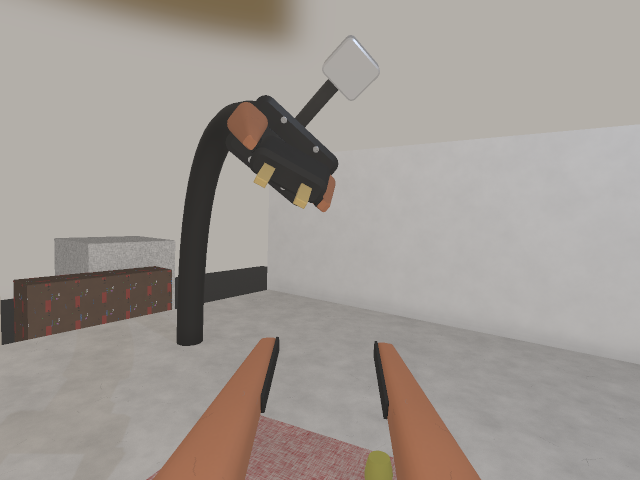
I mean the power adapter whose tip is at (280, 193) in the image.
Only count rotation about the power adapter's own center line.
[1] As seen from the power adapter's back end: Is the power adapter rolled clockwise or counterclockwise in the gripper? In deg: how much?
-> Clockwise, 14°
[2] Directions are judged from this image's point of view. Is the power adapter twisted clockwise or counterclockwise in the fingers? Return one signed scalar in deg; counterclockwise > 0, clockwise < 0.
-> +14
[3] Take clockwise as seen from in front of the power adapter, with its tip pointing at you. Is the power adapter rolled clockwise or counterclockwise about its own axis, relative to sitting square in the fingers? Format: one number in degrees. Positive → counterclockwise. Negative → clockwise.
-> +14
